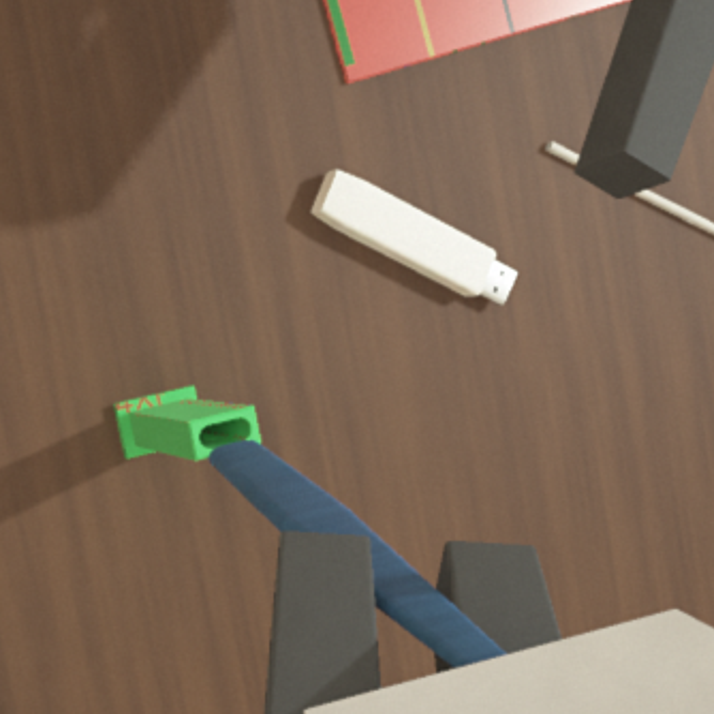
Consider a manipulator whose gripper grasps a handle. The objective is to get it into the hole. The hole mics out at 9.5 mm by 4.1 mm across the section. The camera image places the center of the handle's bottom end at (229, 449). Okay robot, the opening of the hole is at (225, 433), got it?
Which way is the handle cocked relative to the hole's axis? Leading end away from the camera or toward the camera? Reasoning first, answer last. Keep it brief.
Leading end at (229, 449)
50 mm back along its center line: (304, 512)
If it were straight, that would be at (371, 478)
The difference has a component of 56.5 px toward the camera
At about 7.44 px/mm, that's 56.5 / 7.44 = 7.6 mm
Its tail end leans asin(7.6 / 50) = 9° that way, so its leading end points away from the camera
Answer: Away

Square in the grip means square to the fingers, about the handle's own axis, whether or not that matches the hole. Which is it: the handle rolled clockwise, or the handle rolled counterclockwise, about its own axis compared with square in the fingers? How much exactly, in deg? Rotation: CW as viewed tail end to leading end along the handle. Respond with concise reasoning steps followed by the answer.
Across its leading end, its midline runs from (214, 453) to (244, 445)
Square in the fingers, that would run from (214, 448) to (245, 449)
So it's rolled about 16° counterclockwise
Answer: 16° counterclockwise

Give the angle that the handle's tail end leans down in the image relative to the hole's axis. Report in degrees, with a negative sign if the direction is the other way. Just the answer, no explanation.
6

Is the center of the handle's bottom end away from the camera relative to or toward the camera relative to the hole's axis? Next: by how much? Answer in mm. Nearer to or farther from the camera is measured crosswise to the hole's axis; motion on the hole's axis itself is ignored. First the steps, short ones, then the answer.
Leading end at (229, 449), hole at (225, 433)
Gap along the axis ≈ 11.8 mm
Pushed straight in, it lands at (205, 444)
Its miss has a component of 17.9 px toward the camera
Scale that way ≈ 5.63 px/mm
Offset = 17.9 / 5.63 = 3.2 mm
Answer: 3.2 mm toward

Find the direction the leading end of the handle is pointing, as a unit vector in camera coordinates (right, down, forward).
[-0.16, -0.16, 0.97]
